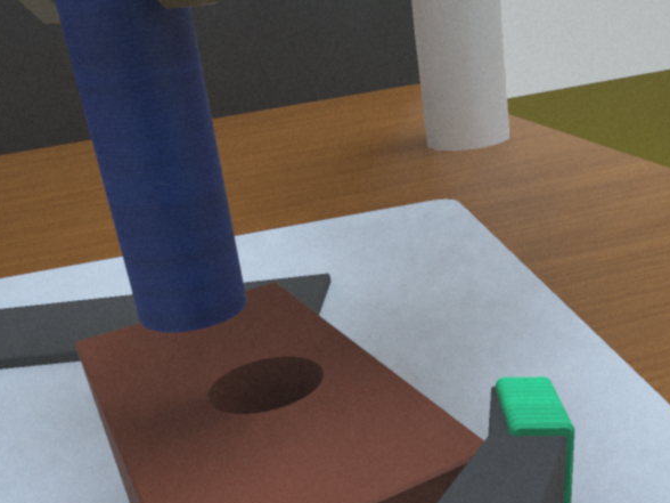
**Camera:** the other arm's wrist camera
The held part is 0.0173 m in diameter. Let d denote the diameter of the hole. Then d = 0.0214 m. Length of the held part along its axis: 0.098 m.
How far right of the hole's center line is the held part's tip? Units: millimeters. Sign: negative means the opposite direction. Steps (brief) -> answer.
Tip at (193, 308), hole at (266, 383)
Gap along the axis ≈ 19.7 mm
Pushed straight in, it lands at (221, 411)
Its miss has a component of 50.1 px left
Scale that way ≈ 5.73 px/mm
Offset = 50.1 / 5.73 = 8.7 mm
Answer: -8.7

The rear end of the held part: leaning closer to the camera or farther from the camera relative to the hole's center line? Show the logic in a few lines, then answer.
If it were straight, the held part would be seen about 70° from end-on
It's seen about 67° from end-on
Its rear end leans 70 - 67 = 3° closer to the camera, so its tip points farther from the camera
Answer: closer

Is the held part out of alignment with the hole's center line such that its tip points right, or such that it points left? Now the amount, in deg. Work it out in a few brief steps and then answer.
Tip at (193, 308)
30 mm back along its center line: (151, 123)
If it were straight, that would be at (144, 123)
The difference has a component of 7.6 px right
At about 7.04 px/mm, that's 7.6 / 7.04 = 1.1 mm
Its rear end leans asin(1.1 / 30) = 2° that way, so its tip points left
Answer: 2° left

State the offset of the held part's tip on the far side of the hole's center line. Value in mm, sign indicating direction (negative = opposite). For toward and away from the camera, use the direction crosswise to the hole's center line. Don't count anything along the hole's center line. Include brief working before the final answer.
Tip at (193, 308), hole at (266, 383)
Gap along the axis ≈ 19.7 mm
Pushed straight in, it lands at (221, 411)
Its miss has a component of 15.6 px closer to the camera
Scale that way ≈ 2.52 px/mm
Offset = 15.6 / 2.52 = 6.2 mm
Answer: -6.2

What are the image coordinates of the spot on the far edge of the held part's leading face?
(190, 289)
